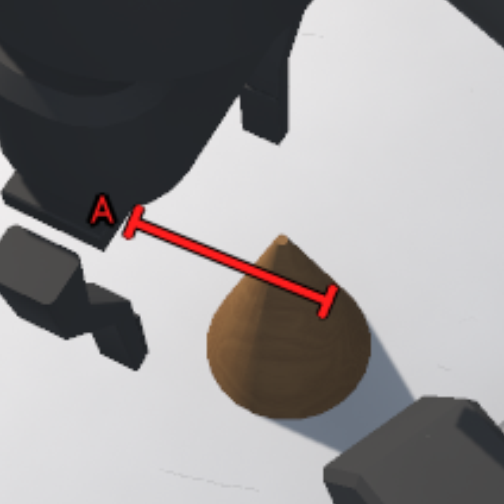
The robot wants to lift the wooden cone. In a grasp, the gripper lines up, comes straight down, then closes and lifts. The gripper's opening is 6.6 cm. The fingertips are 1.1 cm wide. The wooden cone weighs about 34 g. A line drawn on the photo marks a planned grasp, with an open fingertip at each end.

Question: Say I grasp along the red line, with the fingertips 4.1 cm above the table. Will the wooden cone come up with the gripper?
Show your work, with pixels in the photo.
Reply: Open fingertips: (133, 221) and (327, 301)
Way in: clear.
The fingers overlap it by 3.0 cm from their tips.
Width at the pads: 2.3 cm
Once gripped, the pads press on it about 20° from head-on.
Weight: about 34 g
Center of mass: (287, 318), 0.1 cm horizontally from the middle of where it's gripped
The pads can hold that.
Answer: Yes
